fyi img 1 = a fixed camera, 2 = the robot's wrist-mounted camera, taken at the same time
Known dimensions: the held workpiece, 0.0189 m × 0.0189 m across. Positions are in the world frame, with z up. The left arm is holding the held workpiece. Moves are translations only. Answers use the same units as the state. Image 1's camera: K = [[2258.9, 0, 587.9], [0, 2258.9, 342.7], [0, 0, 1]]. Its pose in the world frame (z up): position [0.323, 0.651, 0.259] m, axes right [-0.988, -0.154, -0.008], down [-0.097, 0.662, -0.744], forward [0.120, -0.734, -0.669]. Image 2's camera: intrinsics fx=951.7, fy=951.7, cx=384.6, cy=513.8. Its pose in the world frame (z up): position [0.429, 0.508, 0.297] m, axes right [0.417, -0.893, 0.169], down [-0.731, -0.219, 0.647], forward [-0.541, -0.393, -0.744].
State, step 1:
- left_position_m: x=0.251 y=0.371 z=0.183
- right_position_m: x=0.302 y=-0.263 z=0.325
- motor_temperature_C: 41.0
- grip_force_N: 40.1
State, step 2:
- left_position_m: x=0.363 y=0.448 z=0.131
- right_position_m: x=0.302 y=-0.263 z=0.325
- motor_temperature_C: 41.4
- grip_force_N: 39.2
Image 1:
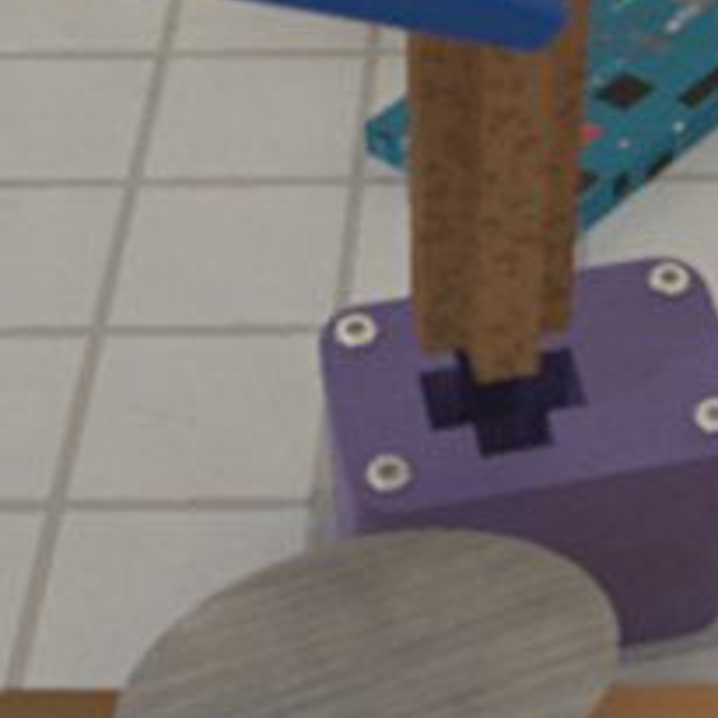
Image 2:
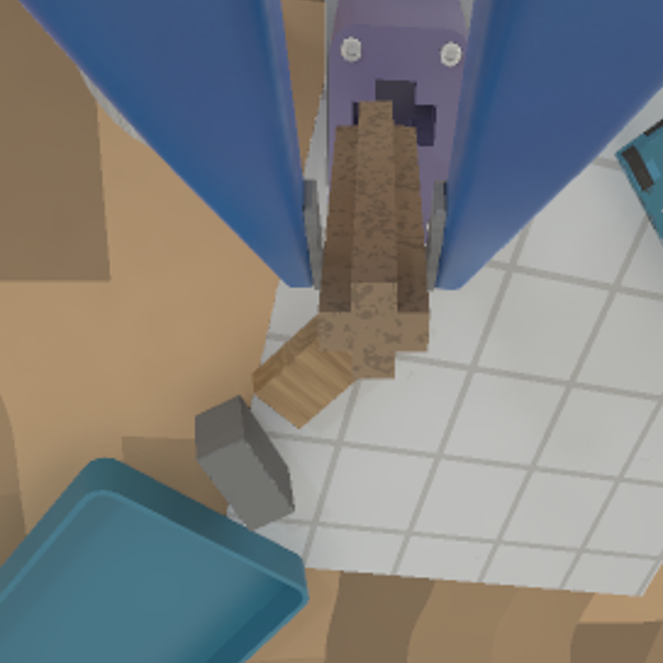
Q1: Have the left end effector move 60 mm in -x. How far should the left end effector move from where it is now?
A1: x=-0.060 y=0.000 z=0.000
